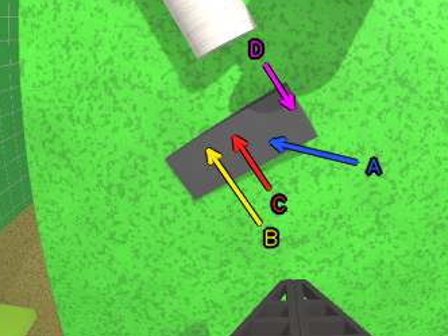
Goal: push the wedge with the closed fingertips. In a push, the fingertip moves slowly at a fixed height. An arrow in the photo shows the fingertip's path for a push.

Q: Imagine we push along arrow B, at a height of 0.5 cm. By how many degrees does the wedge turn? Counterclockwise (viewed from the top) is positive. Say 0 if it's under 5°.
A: -28
